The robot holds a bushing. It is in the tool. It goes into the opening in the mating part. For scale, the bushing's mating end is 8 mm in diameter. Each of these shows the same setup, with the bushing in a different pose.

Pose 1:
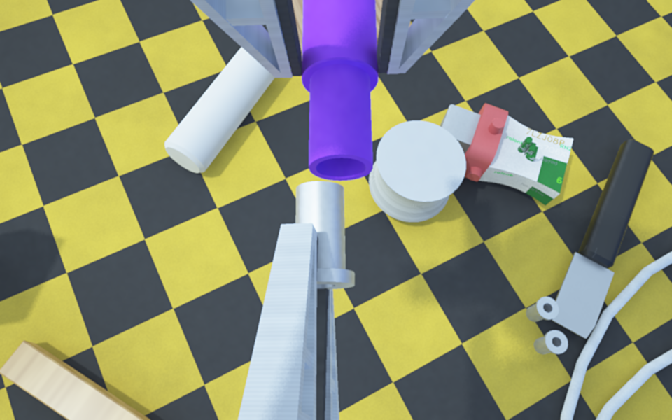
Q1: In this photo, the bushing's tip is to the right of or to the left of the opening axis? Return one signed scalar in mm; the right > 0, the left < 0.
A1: -3.6
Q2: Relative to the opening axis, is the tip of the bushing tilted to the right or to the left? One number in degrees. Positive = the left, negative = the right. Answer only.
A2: 0
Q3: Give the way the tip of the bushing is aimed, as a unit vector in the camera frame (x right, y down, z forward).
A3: [-0.01, -0.97, 0.26]

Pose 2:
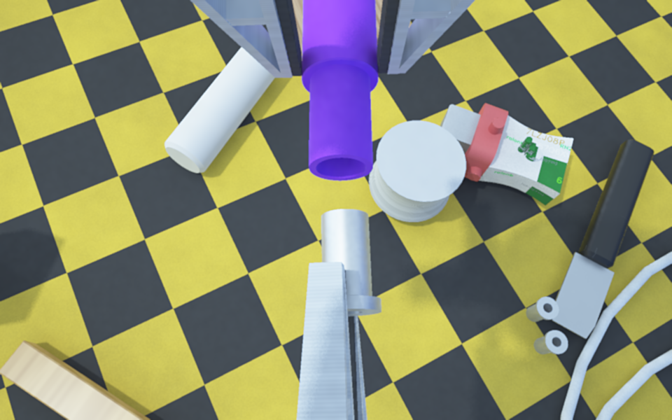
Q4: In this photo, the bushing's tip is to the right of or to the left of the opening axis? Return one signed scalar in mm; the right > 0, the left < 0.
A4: +0.6
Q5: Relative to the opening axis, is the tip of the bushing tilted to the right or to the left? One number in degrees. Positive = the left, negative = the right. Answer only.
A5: +1
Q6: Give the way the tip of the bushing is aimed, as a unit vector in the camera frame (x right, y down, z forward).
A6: [-0.03, -0.95, 0.30]

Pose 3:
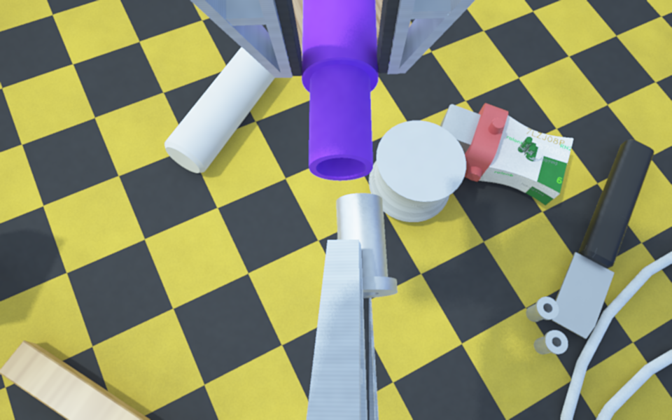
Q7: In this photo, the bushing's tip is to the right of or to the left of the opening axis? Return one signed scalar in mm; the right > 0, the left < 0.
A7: +3.1
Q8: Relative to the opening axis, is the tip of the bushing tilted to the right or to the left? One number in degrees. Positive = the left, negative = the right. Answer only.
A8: +2
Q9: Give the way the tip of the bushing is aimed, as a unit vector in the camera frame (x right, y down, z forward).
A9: [-0.04, -0.96, 0.29]

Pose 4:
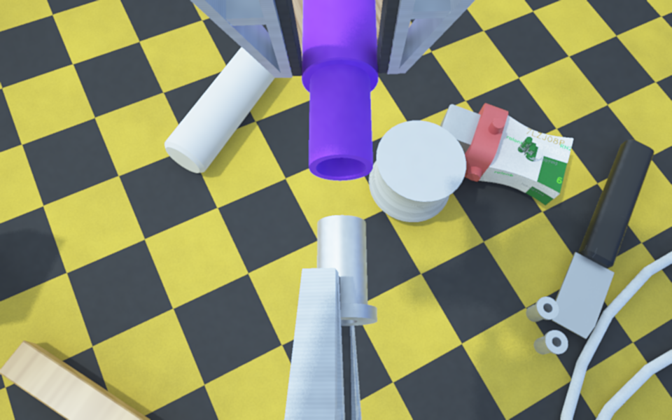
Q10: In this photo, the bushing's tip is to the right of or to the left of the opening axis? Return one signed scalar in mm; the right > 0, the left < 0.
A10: 0.0
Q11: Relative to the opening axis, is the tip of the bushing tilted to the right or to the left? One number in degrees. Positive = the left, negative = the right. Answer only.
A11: 0
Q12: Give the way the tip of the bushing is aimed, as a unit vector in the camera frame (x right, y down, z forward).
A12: [-0.01, -0.94, 0.33]

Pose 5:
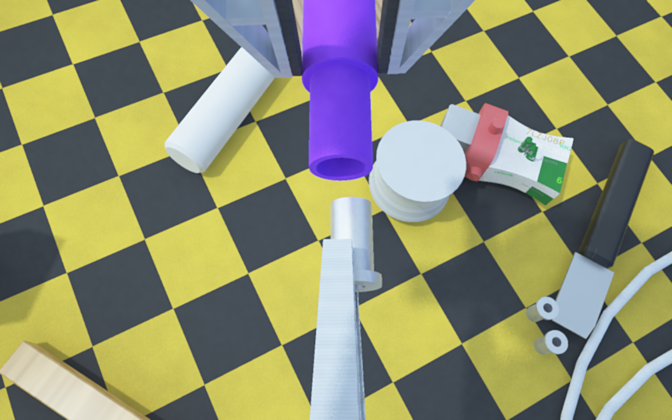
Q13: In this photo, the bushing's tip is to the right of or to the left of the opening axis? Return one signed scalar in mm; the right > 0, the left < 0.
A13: +1.8
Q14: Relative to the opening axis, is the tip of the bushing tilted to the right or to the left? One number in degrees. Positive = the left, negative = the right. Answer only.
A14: 0
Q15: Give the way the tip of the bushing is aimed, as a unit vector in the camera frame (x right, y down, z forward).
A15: [-0.01, -0.94, 0.33]

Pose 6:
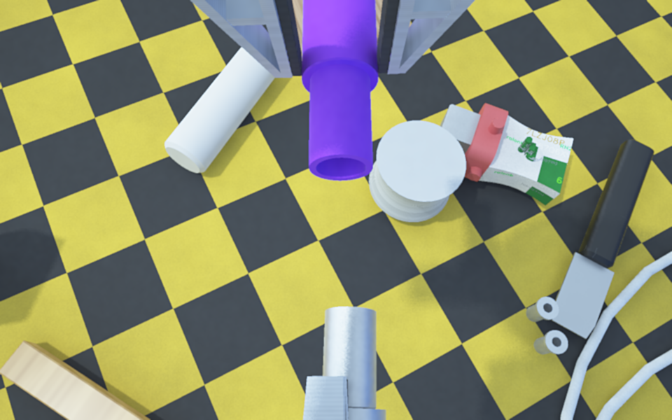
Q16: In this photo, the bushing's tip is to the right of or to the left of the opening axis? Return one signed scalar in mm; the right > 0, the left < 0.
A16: +1.3
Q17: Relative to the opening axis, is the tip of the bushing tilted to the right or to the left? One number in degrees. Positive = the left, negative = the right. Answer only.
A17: -2
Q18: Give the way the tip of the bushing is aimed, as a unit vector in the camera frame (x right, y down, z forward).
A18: [0.03, -0.93, 0.37]

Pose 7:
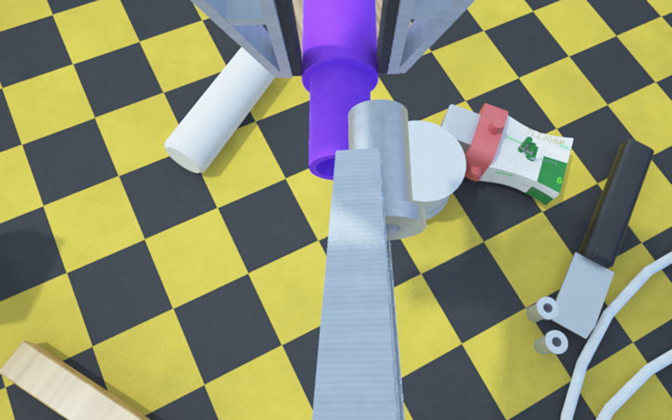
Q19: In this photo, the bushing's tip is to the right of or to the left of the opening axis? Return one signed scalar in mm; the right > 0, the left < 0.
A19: +5.8
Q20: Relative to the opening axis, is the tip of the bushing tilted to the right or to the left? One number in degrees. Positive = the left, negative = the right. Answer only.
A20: 0
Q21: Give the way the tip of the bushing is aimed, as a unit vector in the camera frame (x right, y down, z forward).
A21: [-0.01, -0.95, 0.32]

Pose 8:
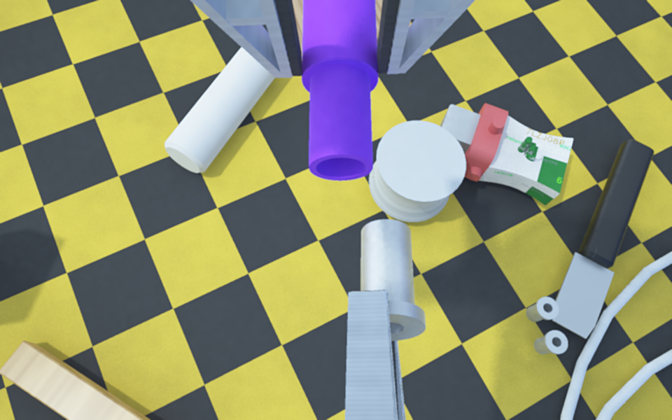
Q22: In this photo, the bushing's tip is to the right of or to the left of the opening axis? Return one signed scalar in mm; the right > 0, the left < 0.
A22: +7.2
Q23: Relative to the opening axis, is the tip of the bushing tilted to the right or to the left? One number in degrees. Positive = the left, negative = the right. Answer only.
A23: -2
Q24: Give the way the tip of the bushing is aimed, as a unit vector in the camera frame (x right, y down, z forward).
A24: [0.03, -0.83, 0.55]
